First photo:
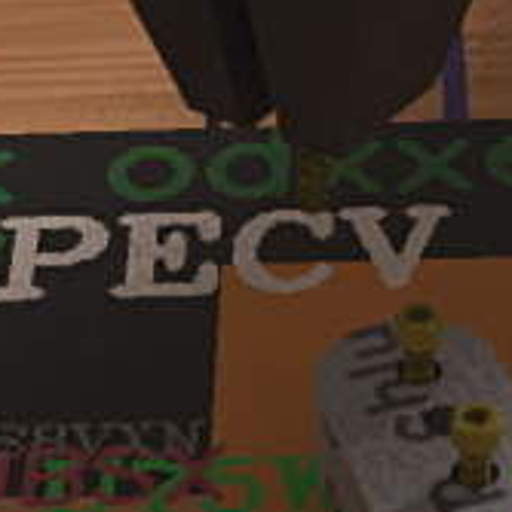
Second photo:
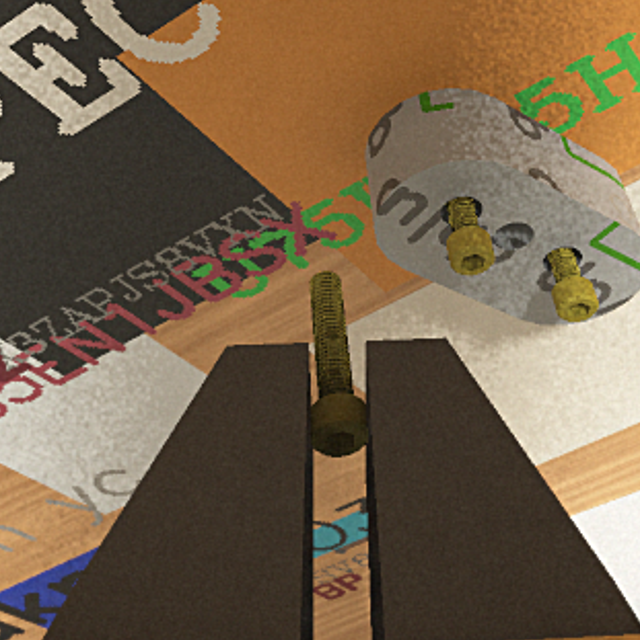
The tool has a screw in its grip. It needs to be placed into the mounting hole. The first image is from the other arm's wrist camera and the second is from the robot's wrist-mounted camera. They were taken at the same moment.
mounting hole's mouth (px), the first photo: (446, 420)
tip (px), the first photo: (312, 207)
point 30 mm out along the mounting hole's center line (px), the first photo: (448, 162)
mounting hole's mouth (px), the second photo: (513, 236)
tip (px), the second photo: (325, 281)
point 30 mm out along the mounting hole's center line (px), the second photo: (587, 506)
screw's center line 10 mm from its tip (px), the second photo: (333, 370)
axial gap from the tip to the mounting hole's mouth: 11.2 mm
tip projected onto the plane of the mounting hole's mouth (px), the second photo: (319, 194)
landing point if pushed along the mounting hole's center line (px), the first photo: (316, 296)

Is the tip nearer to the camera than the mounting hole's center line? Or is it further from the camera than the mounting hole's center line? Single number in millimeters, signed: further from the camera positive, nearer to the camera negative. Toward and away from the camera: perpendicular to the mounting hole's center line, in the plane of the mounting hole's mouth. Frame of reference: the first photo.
19.1

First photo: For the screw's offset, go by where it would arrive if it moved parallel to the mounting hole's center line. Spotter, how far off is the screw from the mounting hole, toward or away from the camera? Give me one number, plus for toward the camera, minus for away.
-19.1 mm

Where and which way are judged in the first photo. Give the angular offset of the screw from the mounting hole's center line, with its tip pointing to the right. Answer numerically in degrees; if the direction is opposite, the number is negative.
-4

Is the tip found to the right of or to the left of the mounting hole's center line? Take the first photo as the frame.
left

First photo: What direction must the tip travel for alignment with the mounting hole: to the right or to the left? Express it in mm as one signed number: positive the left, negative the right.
-12.5

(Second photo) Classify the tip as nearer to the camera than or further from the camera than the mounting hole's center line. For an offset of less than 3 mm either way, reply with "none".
nearer

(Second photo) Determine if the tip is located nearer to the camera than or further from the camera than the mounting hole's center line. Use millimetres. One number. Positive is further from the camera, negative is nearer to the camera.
-11.7
